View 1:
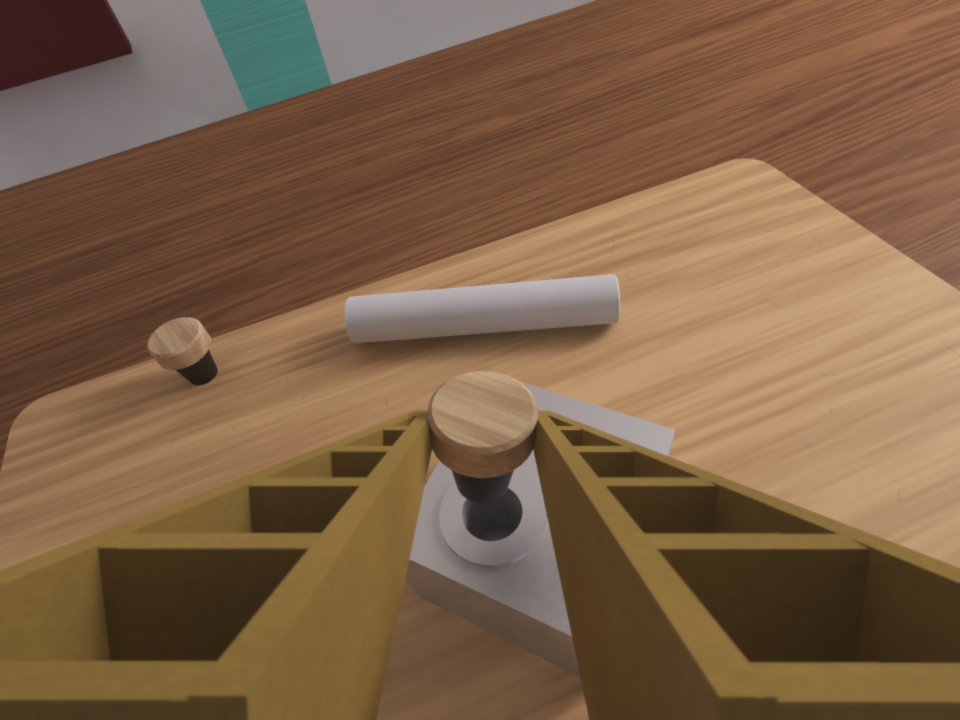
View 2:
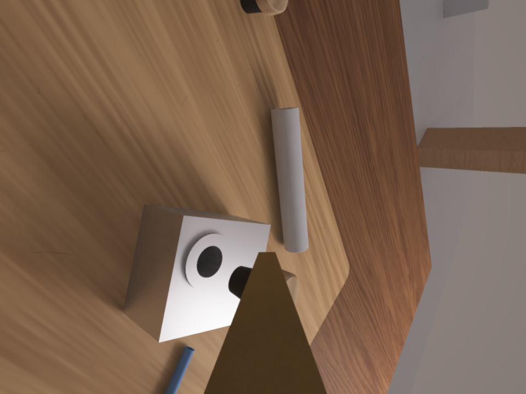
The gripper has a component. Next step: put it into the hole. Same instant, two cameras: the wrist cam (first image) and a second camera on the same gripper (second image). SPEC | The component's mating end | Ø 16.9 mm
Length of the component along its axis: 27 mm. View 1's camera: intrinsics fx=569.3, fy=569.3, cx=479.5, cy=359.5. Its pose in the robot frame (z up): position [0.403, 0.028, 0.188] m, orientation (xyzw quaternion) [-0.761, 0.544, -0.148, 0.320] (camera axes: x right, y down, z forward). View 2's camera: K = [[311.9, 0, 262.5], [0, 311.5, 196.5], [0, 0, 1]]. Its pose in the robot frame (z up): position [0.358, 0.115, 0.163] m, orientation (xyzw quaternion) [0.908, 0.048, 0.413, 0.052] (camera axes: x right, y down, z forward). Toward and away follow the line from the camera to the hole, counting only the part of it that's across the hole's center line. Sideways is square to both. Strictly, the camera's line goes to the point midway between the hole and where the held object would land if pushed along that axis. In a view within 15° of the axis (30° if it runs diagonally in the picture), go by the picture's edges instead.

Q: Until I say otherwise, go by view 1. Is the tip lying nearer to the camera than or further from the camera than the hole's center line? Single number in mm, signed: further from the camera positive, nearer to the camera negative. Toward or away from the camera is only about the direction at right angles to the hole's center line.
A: -3.3
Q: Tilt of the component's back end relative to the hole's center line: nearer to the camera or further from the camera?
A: Further
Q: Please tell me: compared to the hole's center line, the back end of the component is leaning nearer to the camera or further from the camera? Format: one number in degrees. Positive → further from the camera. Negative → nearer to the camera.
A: 5
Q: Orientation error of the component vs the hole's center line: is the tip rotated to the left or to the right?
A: Left
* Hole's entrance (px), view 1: (492, 511)
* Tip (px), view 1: (482, 480)
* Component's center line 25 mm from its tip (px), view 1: (482, 412)
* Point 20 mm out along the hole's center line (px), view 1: (483, 476)
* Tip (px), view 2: (237, 279)
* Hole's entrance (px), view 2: (210, 261)
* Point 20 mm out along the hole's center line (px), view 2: (236, 272)
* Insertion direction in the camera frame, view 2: [-0.75, -0.13, 0.65]
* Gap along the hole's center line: 24.2 mm
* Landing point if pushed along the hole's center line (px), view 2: (205, 265)
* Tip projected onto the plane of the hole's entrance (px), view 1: (492, 523)
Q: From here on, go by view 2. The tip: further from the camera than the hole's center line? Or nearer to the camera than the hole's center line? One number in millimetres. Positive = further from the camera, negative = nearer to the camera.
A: -2.2
